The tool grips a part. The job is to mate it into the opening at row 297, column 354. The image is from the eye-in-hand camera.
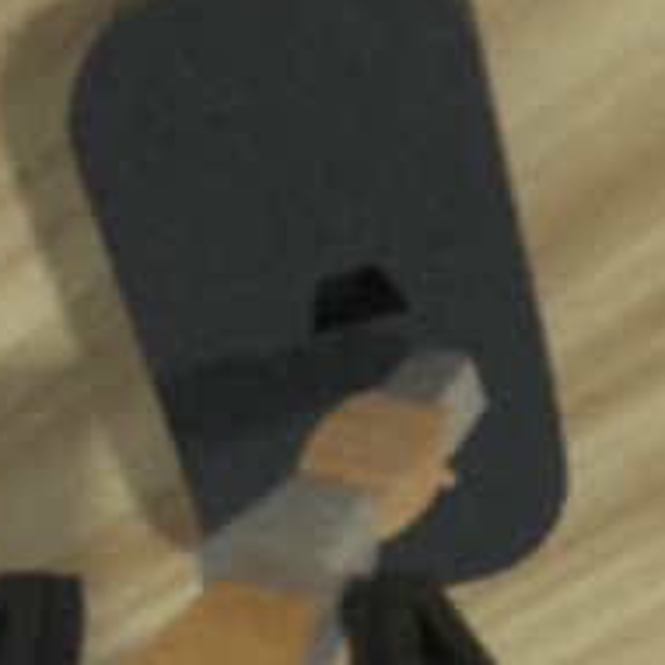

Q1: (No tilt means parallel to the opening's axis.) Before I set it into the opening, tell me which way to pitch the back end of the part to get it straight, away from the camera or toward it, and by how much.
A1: Toward the camera by 6°
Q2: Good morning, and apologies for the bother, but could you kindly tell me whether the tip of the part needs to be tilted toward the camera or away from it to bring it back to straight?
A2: Away
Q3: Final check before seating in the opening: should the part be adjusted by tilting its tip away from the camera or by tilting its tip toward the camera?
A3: It should be adjusted by tilting its tip 6° away from the camera.
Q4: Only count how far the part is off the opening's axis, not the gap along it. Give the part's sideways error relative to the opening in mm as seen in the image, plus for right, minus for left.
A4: +8.9 mm
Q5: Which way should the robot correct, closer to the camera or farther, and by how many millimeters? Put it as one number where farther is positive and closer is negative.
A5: -2.1 mm
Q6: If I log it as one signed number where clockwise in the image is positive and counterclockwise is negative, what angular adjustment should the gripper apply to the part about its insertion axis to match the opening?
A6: -17°
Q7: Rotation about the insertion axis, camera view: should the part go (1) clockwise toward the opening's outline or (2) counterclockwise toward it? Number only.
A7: 2
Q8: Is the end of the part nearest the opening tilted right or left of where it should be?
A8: right
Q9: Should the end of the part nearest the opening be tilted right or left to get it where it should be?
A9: left
